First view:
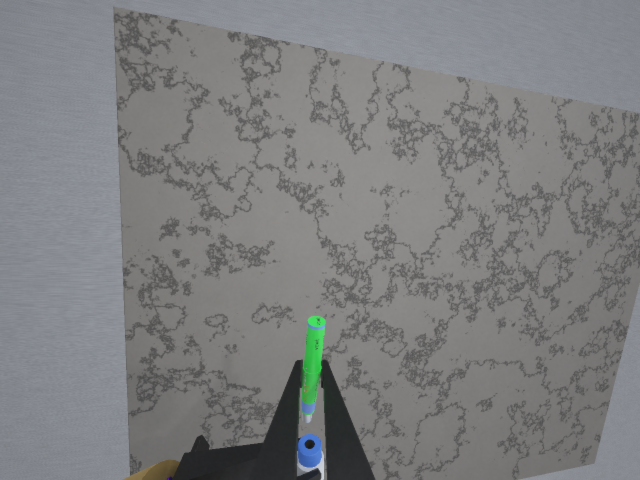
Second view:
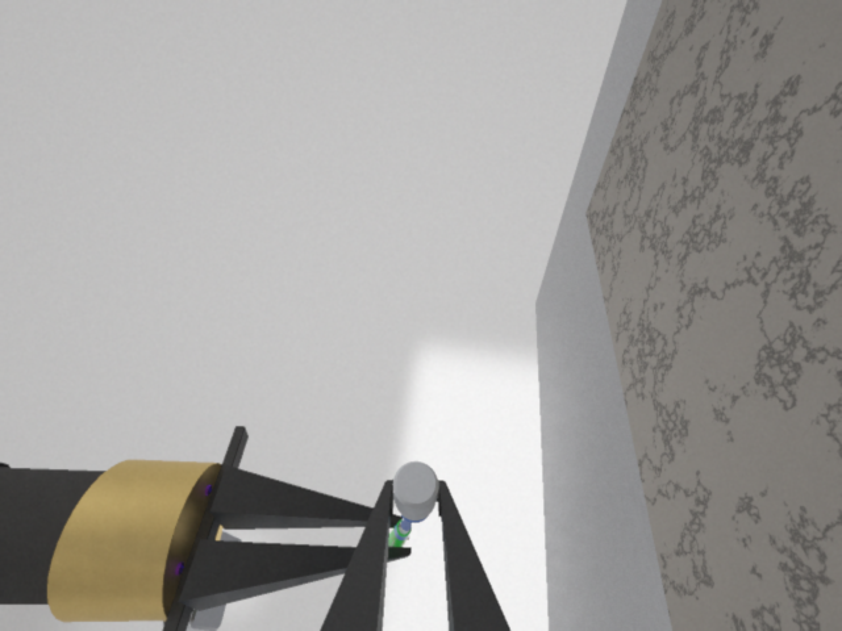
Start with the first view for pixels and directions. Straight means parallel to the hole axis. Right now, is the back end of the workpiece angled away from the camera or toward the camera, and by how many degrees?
Toward the camera, 8 degrees
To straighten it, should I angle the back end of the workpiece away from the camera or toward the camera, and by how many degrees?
Away from the camera, 8 degrees
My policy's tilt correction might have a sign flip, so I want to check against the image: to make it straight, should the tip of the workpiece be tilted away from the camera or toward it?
The tip should be tilted toward the camera.
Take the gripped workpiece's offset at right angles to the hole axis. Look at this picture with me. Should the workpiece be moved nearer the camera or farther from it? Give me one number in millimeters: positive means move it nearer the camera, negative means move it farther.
-4 mm
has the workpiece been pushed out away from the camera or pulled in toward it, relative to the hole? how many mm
pulled in toward the camera, 4 mm
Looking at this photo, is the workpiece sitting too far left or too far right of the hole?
It's sitting too far left.
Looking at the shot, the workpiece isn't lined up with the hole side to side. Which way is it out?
Left
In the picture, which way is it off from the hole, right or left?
left
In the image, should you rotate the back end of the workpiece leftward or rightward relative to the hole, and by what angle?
Leftward, 5°
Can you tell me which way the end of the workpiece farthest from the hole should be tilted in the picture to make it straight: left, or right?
Left
